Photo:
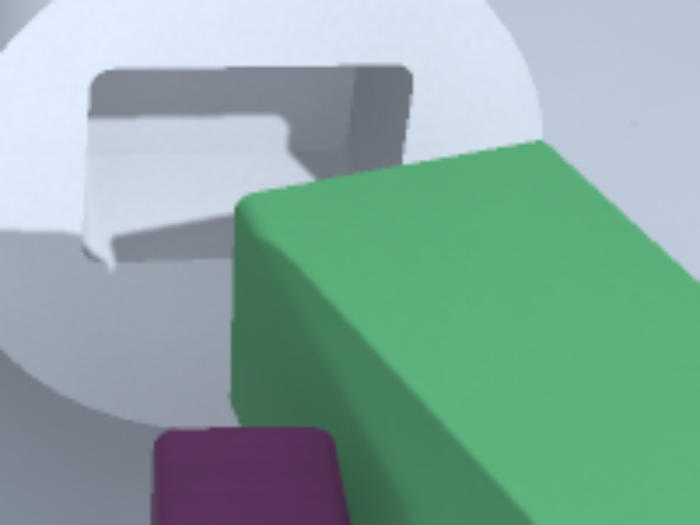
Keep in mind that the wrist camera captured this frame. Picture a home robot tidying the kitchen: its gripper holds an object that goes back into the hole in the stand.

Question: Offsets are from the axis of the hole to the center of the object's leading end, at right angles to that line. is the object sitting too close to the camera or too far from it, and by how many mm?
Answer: too far from the camera, 4.4 mm
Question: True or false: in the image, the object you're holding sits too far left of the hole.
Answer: False
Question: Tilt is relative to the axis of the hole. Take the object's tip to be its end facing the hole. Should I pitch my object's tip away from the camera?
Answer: No.
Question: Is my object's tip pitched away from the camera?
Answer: Yes.
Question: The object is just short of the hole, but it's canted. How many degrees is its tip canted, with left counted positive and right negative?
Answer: +11°
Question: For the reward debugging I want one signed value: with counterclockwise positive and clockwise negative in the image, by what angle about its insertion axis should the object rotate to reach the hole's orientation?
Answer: -2°
